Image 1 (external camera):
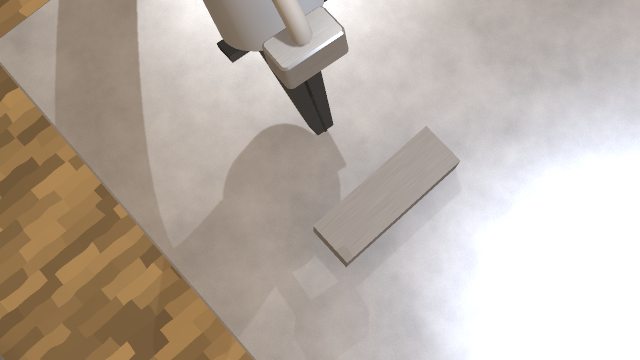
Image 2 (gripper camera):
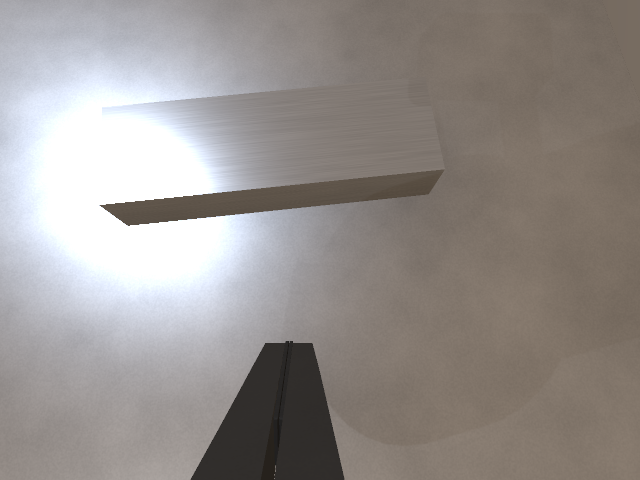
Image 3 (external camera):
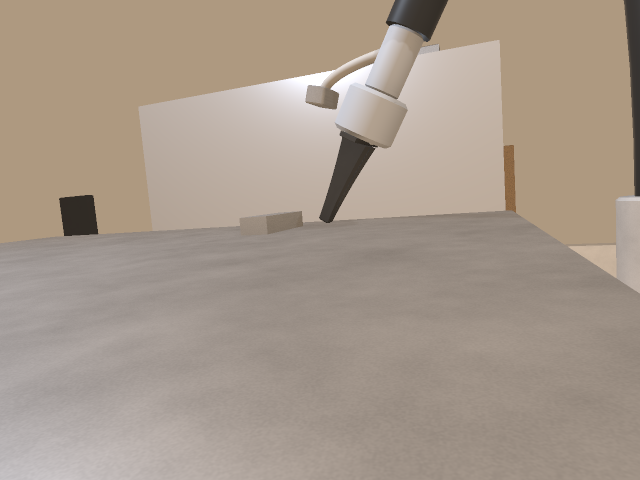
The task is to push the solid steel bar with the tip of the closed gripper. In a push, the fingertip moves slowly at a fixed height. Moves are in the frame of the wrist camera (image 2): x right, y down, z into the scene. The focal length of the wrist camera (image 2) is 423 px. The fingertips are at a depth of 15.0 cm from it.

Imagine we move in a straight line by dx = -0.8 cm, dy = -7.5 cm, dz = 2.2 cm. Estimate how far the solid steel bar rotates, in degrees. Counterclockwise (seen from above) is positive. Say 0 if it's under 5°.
0

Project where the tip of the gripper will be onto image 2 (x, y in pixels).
(274, 159)

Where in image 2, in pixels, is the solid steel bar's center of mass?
(273, 152)

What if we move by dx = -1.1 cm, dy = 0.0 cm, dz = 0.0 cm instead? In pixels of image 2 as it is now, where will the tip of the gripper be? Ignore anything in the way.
(259, 359)

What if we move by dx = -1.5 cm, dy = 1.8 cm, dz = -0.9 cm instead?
(243, 421)

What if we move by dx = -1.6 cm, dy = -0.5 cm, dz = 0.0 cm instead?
(243, 343)
